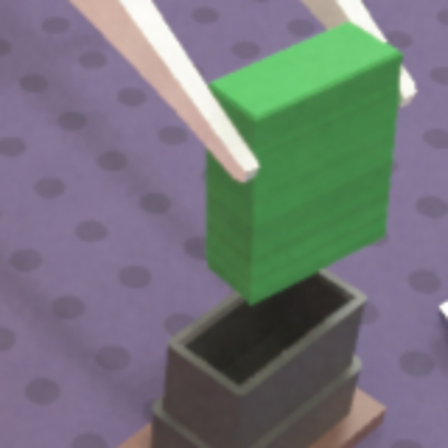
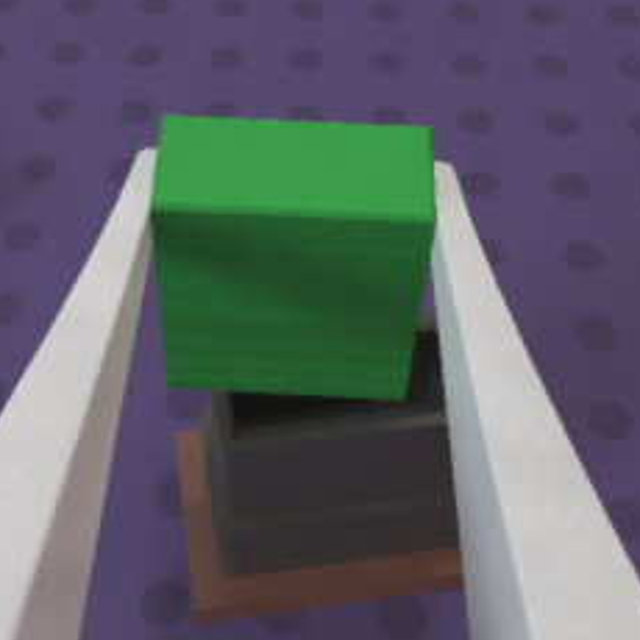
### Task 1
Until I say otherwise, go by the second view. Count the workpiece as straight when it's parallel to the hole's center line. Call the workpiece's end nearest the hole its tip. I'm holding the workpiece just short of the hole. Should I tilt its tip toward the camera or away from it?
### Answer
Toward the camera.
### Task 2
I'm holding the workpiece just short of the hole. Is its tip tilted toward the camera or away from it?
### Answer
Away from the camera.
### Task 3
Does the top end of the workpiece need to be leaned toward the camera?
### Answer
No
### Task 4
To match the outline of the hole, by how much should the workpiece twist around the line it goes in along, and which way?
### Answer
Anticlockwise, 11°.
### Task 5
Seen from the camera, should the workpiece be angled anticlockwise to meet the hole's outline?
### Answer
Yes
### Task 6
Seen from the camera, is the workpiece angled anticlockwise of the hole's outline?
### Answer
No
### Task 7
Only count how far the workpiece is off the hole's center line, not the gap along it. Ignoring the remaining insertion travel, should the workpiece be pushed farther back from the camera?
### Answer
Yes.
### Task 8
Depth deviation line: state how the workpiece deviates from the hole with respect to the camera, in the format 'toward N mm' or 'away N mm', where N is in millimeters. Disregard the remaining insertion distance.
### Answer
toward 4 mm
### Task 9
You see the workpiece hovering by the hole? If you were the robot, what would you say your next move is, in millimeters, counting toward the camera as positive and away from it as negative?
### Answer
-4 mm
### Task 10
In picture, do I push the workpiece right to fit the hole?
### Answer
Yes
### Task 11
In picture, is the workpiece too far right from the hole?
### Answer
No
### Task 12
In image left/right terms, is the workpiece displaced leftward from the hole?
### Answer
Yes
